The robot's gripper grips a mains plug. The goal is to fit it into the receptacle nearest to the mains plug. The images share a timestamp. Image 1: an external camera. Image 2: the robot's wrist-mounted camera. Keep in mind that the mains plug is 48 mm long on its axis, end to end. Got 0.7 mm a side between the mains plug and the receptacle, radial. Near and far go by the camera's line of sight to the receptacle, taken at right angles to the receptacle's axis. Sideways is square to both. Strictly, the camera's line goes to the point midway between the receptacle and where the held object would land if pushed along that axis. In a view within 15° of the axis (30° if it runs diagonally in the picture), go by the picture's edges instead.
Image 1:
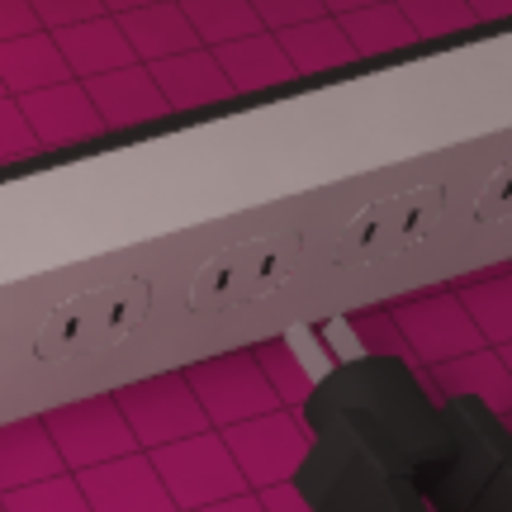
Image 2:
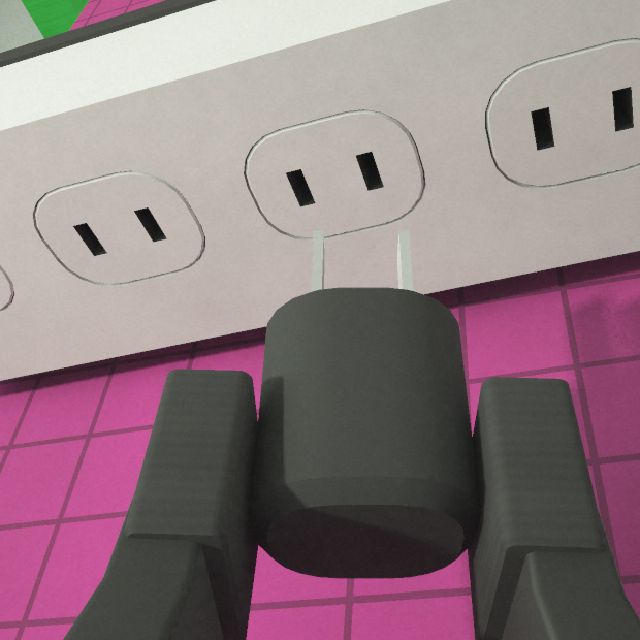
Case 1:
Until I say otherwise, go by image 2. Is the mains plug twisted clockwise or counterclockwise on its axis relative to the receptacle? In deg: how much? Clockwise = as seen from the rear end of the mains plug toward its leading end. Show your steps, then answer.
Across its leading end, its midline runs from [314, 244] to [407, 243]
Matched to the receptacle, that would run from [316, 253] to [406, 233]
So it's rolled about 17° clockwise
So: 17 degrees clockwise
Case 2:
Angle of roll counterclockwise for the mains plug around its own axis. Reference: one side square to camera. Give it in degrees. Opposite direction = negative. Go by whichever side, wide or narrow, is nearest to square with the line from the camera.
-1
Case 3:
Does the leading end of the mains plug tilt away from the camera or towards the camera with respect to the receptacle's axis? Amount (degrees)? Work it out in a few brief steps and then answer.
If it were straight, the mains plug would be seen about 40° from end-on
It's seen about 44° from end-on
Its rear end leans 44 - 40 = 4° away from the camera, so its leading end points towards the camera
So: 4 degrees towards
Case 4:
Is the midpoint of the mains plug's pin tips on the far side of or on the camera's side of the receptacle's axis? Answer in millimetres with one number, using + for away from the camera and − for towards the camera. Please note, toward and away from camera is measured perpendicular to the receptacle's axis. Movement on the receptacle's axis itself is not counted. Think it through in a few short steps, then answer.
Image 2: leading end at [361, 243], receptacle at [334, 180]
Image 1: leading end at [311, 324], receptacle at [245, 272]
Let g be the gap along the axis, d the offset away from image 2's camera, and s the offset to the right in image 2
s ≈ 4.6 mm
In image 2 it looks 9.3 mm out along the axis: 0.58 g + 0.81 d - 0.02 s = 9.3
In image 1 it looks 19.3 mm out along the axis: 0.87 g + 0.3 d + 0.39 s = 19.3
Solving: g = 21.4 mm, d = -3.7 mm
So: -3.7
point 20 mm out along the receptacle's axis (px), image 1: [286, 331]
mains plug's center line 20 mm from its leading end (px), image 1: [353, 388]
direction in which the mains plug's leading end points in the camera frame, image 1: [-0.40, -0.82, 0.41]
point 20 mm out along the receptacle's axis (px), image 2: [330, 255]
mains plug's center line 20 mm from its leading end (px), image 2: [362, 347]
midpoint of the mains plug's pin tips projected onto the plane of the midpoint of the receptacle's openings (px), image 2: [362, 163]
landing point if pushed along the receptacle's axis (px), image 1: [266, 261]
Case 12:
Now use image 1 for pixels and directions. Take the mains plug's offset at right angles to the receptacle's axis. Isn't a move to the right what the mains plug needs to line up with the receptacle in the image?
No
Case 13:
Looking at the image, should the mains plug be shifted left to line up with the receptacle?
Yes
